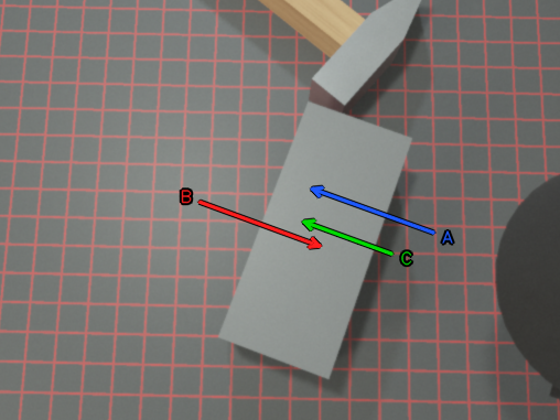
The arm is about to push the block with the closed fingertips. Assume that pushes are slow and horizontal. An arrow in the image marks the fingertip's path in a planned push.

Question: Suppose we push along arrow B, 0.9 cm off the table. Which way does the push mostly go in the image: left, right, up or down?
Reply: right

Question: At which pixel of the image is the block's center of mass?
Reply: (314, 240)

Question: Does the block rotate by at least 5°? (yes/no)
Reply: no
